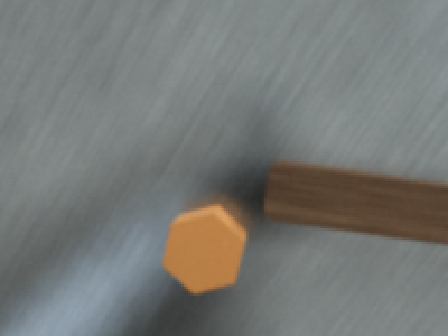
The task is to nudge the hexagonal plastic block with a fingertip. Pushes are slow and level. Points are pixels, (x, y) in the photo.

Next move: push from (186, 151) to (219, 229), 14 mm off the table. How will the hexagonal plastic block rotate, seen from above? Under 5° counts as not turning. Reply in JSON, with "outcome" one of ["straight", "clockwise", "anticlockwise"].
{"outcome": "clockwise"}
